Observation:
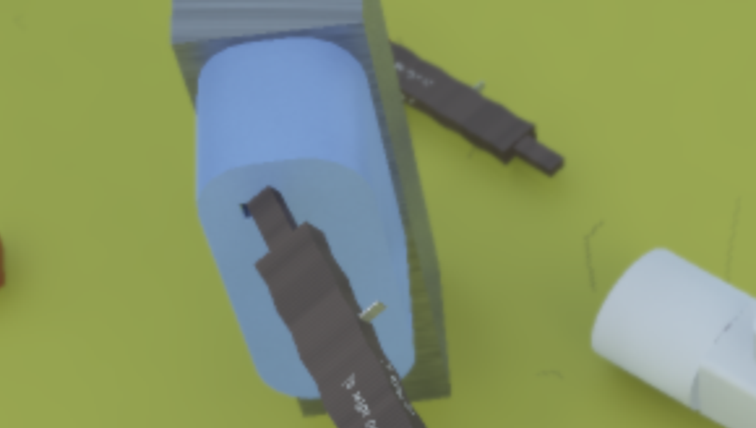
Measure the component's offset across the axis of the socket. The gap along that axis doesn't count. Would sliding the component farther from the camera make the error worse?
No
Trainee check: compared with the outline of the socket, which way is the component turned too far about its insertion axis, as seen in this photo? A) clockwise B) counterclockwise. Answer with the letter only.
B
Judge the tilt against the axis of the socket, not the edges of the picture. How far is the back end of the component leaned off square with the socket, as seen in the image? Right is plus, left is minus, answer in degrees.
19°
